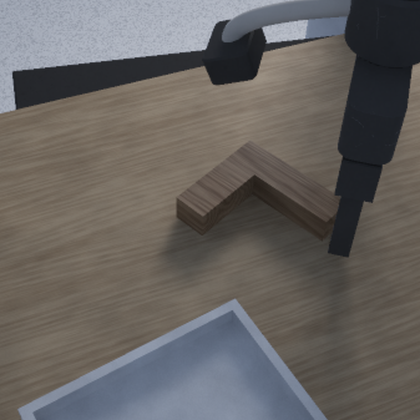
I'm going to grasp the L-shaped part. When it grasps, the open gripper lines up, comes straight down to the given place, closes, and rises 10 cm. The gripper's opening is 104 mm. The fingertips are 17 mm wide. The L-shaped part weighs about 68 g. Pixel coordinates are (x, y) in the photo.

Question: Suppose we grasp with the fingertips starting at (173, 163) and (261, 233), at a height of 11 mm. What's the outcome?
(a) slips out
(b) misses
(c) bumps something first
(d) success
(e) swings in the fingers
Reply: d
